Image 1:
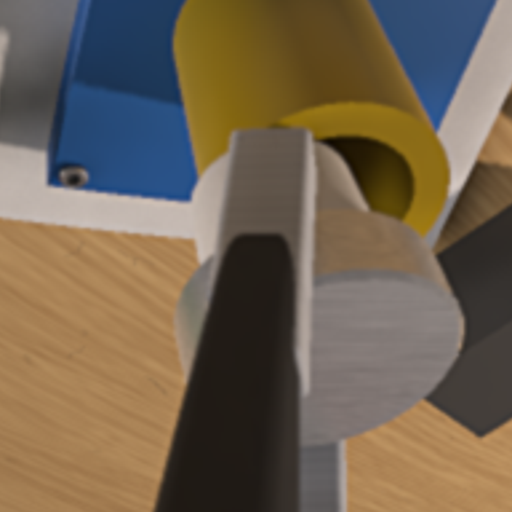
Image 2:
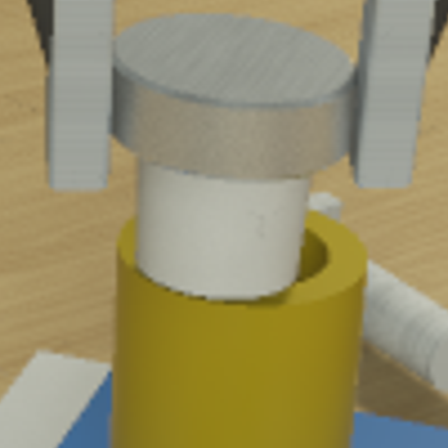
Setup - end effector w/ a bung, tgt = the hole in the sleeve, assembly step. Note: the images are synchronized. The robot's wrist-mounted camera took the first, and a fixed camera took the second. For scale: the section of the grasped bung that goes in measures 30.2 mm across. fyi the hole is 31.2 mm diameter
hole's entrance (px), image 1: (332, 203)
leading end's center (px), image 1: (271, 199)
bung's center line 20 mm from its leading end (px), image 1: (300, 285)
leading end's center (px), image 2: (216, 263)
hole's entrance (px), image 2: (243, 249)
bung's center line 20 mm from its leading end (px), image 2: (225, 155)
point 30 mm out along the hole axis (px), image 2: (253, 88)
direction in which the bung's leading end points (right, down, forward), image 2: [-0.12, 0.80, 0.58]
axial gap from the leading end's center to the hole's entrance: 2 mm
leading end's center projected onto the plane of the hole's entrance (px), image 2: (215, 276)
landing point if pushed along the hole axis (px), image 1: (269, 190)

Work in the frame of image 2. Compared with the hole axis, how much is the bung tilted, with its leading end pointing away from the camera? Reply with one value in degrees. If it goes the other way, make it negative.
-2

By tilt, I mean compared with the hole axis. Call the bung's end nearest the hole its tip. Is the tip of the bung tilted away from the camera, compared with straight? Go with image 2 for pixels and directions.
No

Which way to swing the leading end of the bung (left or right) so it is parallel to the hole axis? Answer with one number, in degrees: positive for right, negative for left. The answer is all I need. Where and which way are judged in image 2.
1

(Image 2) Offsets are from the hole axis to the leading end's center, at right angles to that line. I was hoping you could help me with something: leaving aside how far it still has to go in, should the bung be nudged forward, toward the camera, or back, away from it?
back

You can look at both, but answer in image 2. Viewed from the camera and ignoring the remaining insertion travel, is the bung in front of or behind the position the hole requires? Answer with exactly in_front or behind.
in_front
